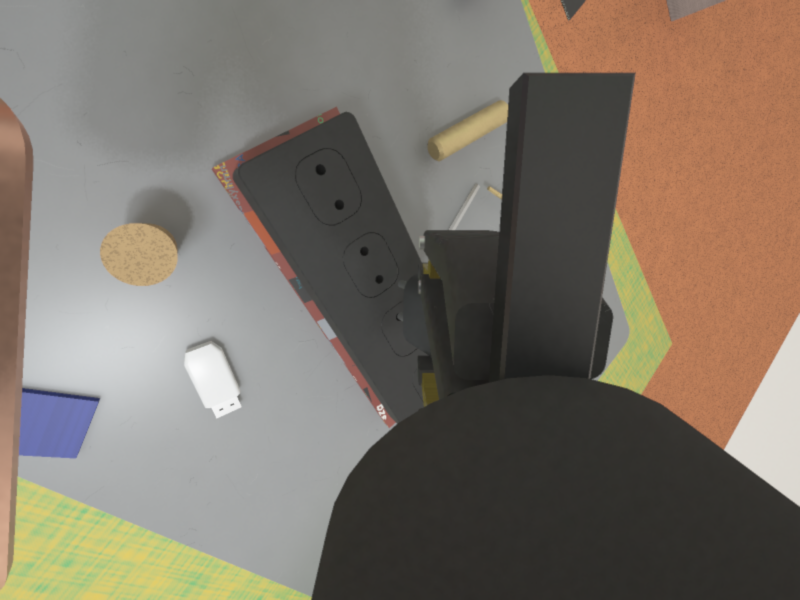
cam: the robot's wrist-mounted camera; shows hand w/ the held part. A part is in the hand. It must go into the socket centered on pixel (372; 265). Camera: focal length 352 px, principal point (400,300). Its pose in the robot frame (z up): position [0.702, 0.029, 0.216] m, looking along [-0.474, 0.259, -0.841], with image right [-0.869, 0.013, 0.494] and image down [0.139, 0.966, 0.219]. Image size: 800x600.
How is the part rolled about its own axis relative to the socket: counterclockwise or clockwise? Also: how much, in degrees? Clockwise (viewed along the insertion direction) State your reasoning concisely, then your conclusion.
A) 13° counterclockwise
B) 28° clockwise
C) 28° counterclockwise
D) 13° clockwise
Across its leading end, its midline runs from (400,319) to (400,279)
Matched to the socket, that would run from (408,315) to (392,283)
So it's rolled about 28° clockwise
Final answer: B
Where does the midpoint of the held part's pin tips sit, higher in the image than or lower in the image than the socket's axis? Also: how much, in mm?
Lower, 12.2 mm
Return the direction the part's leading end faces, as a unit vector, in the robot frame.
[0.03, -0.03, -1.00]
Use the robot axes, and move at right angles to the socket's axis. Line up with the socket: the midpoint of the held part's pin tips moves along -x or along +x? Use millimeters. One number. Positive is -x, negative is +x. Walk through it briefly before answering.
Move down in the image ≈ -12.2 mm, along [0.43, 0.90, 0.00]
Move farther from the camera ≈ -18.5 mm, along [-0.90, 0.43, 0.00]
x: -12.2 × 0.43 + -18.5 × -0.9 = 11.4 mm
Final answer: -11.4
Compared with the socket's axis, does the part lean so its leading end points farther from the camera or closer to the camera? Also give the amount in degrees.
Closer, 2°
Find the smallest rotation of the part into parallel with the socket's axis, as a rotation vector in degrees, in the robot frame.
[2, 2, 0]
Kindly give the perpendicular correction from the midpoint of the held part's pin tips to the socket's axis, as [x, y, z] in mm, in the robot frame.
[11.5, -19.0, 0.0]
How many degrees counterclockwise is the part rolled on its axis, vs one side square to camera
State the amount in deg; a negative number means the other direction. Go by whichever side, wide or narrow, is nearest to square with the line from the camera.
+29
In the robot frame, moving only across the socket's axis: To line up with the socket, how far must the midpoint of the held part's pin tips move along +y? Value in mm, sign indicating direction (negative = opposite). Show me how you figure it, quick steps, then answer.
Move down in the image ≈ -12.2 mm, along [0.43, 0.90, 0.00]
Move farther from the camera ≈ -18.5 mm, along [-0.90, 0.43, 0.00]
y: -12.2 × 0.9 + -18.5 × 0.43 = -18.9 mm
Final answer: -18.9
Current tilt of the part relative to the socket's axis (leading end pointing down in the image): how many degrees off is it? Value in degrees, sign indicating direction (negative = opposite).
-1
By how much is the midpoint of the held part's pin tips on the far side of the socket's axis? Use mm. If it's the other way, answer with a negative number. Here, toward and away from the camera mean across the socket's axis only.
+18.5
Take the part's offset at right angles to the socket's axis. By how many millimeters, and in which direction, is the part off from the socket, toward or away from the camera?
18.5 mm away from the camera
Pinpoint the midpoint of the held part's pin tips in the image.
(400,299)
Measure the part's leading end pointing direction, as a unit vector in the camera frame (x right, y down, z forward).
[-0.52, -0.24, 0.82]
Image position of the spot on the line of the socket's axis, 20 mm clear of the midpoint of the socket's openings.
(388,270)
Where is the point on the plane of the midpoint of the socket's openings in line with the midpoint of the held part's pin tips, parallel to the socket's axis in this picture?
(390,295)
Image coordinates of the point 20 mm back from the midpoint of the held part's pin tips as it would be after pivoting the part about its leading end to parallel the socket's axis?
(419,308)
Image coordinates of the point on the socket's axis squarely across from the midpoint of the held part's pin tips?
(381,268)
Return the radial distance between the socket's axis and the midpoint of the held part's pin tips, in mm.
22.2 mm
